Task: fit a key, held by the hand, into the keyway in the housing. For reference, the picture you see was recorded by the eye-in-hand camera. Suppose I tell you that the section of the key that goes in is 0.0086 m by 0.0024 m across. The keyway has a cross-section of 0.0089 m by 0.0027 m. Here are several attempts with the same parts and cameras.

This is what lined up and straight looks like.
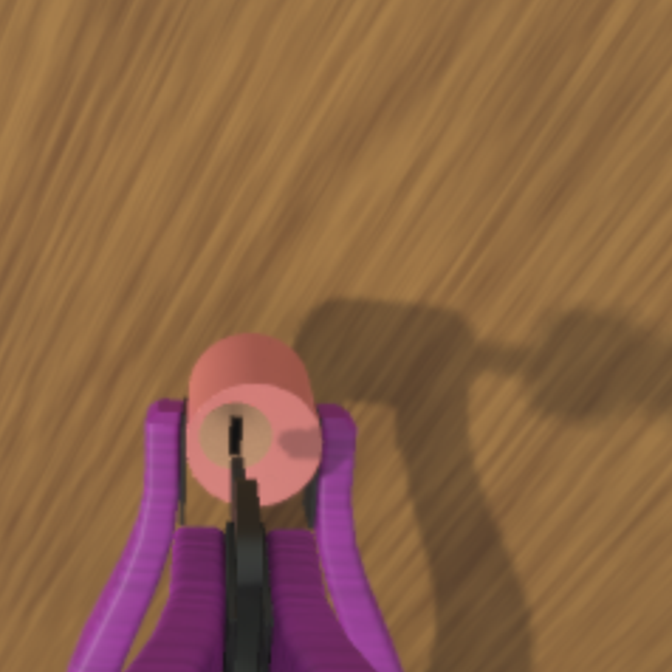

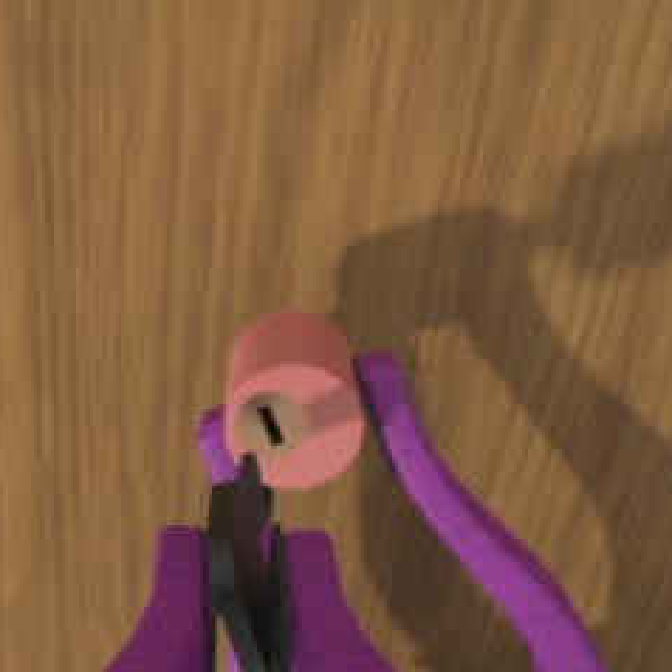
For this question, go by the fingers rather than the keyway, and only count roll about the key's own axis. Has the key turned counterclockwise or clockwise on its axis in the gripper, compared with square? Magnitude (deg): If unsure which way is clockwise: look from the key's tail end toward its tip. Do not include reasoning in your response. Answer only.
counterclockwise, 19°
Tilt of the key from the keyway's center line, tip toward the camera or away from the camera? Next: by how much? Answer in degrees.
0°
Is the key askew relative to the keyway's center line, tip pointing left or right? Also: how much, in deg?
0°
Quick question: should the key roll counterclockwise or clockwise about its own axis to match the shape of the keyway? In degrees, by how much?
counterclockwise, 6°
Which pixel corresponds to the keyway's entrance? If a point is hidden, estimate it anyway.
[271, 425]

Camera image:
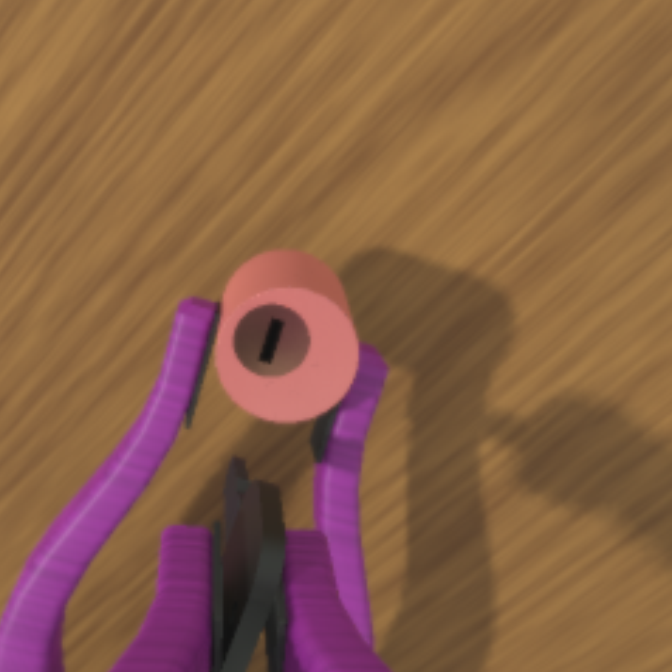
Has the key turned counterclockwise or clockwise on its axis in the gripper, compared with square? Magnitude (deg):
clockwise, 15°
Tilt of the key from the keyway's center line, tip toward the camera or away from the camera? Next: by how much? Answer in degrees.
toward, 1°
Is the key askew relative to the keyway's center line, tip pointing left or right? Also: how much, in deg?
left, 3°
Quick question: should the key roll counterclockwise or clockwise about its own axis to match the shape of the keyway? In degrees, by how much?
counterclockwise, 2°
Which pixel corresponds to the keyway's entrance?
[271, 341]

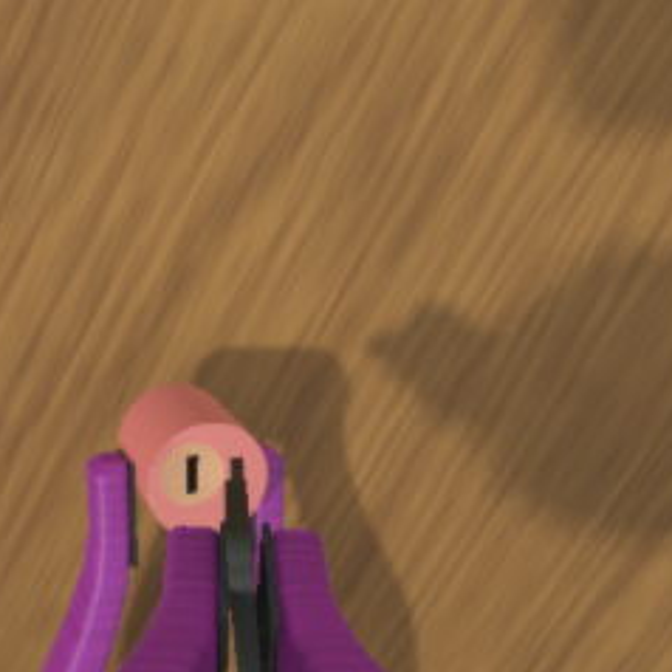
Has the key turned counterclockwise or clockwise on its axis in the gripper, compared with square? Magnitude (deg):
counterclockwise, 7°
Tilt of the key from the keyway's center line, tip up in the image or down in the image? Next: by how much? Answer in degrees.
up, 5°
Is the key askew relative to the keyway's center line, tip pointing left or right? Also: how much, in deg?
right, 17°
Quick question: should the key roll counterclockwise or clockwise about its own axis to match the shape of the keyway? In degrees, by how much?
clockwise, 7°
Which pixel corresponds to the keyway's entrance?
[192, 474]

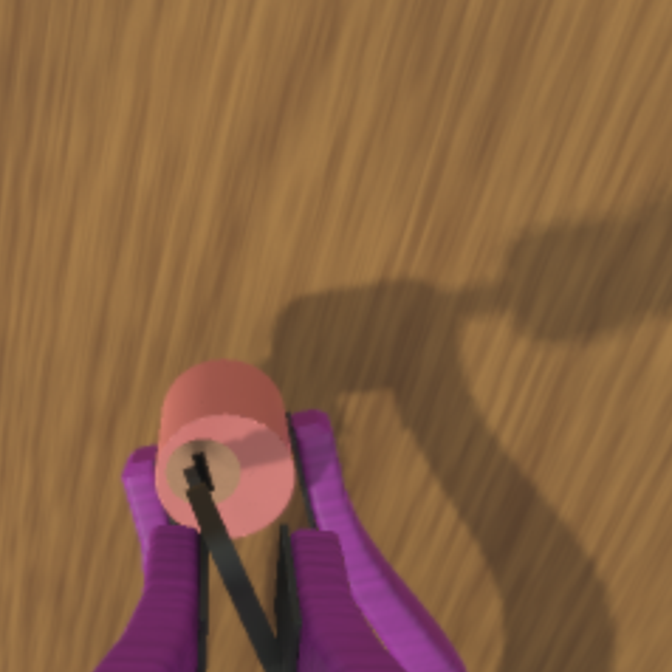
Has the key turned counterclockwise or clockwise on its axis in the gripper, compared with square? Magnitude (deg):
counterclockwise, 24°
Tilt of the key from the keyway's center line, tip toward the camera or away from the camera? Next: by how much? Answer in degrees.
away, 3°
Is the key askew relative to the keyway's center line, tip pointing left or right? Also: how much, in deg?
left, 11°
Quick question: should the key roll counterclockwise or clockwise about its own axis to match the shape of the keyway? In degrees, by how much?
clockwise, 8°
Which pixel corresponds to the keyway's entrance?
[203, 472]

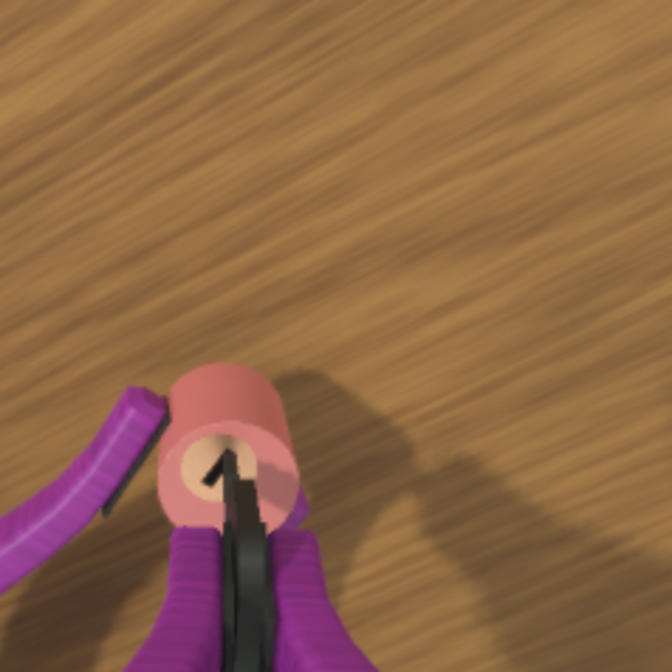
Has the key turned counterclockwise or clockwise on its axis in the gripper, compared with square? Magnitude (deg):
0°
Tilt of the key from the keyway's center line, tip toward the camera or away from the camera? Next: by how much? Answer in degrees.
0°
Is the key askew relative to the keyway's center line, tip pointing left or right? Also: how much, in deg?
0°
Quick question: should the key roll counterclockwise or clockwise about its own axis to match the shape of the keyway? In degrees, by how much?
clockwise, 32°
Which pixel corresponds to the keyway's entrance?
[219, 468]
